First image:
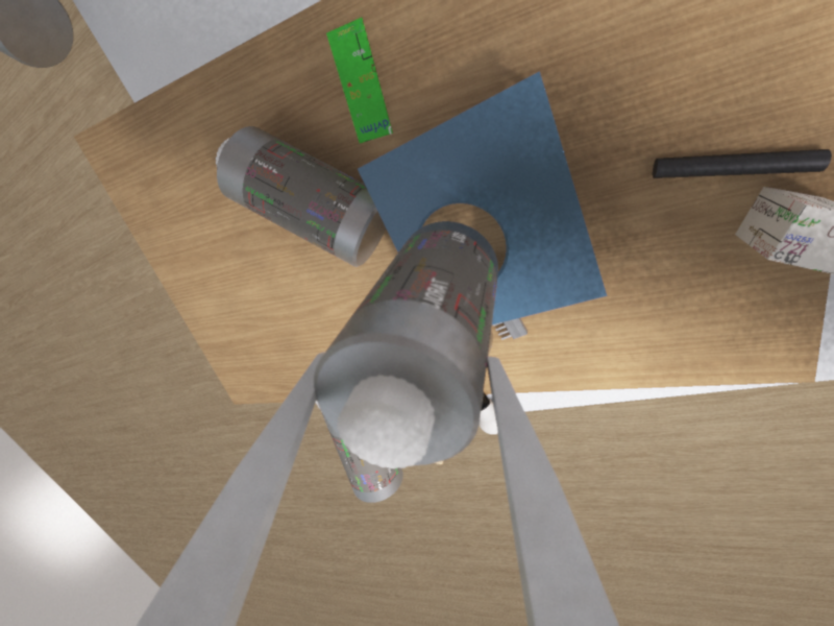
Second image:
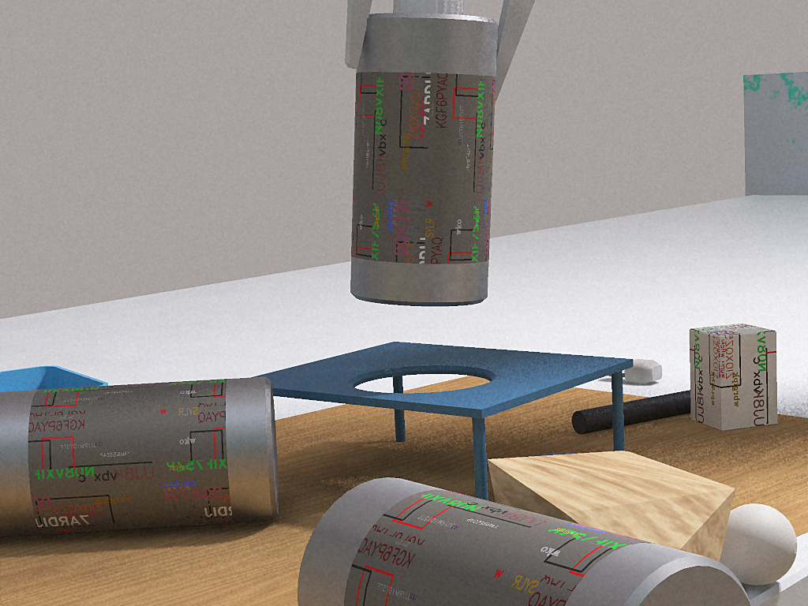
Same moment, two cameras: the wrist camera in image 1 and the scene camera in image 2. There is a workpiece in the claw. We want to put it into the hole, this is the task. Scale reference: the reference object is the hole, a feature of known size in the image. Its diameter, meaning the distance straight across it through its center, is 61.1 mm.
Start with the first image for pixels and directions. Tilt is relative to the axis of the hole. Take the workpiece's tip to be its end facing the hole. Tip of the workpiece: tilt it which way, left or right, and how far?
4° to the right
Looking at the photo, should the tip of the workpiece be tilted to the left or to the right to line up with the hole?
To the right.
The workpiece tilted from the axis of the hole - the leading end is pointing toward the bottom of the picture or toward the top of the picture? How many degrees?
1° up
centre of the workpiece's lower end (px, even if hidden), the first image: (448, 268)
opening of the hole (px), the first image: (460, 249)
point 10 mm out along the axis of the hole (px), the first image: (457, 254)
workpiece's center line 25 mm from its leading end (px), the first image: (440, 287)
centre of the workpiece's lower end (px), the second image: (418, 298)
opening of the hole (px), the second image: (422, 378)
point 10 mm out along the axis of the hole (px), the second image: (421, 356)
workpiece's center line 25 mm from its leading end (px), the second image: (420, 241)
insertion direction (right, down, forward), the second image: [0.05, 0.99, 0.13]
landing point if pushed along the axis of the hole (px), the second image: (422, 378)
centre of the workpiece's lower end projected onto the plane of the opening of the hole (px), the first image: (460, 249)
